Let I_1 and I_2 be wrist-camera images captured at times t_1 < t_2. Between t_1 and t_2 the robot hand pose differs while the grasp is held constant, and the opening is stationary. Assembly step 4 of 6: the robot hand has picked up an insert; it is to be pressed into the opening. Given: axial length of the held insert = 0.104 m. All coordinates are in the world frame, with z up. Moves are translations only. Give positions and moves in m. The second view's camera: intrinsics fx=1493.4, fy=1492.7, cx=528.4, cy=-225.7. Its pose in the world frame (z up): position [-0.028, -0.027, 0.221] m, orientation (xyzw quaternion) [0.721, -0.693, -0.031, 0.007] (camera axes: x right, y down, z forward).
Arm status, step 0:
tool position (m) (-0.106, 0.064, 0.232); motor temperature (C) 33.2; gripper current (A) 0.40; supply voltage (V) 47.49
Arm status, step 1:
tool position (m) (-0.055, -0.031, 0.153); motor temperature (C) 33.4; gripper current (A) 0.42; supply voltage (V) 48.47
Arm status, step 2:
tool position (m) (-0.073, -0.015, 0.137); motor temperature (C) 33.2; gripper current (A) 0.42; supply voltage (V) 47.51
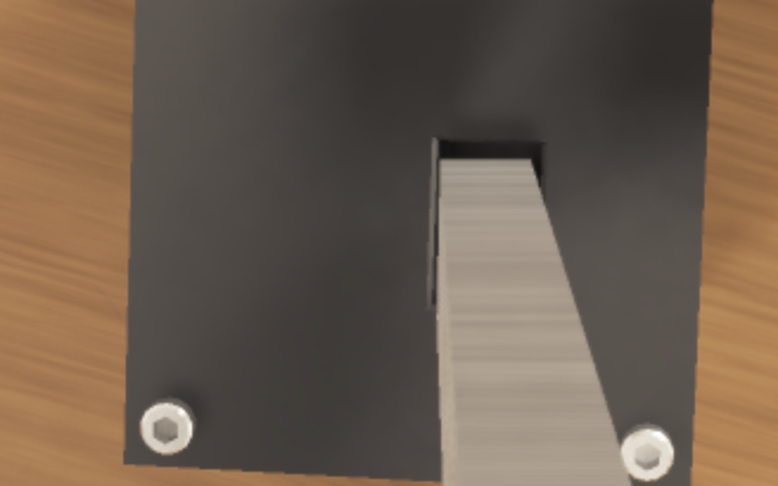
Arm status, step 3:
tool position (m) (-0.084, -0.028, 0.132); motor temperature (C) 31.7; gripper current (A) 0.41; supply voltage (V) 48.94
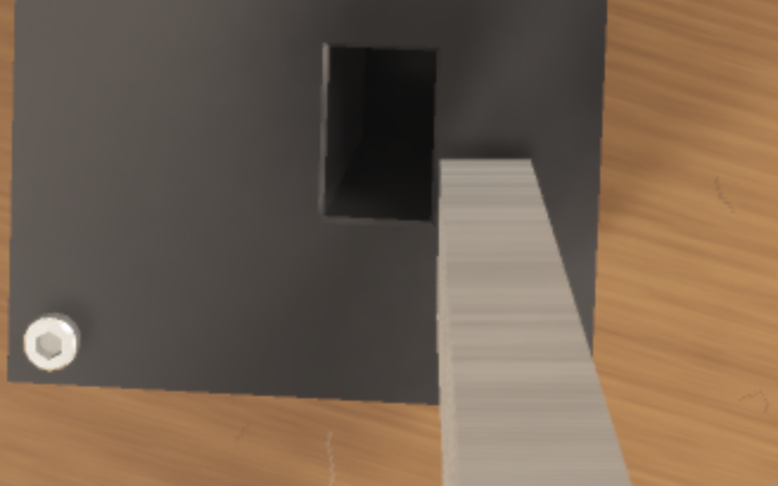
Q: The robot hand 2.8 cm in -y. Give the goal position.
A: (-0.084, -0.056, 0.132)

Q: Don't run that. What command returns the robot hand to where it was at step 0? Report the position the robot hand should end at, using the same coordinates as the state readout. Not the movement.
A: (-0.106, 0.064, 0.232)

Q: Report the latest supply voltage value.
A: 48.94 V
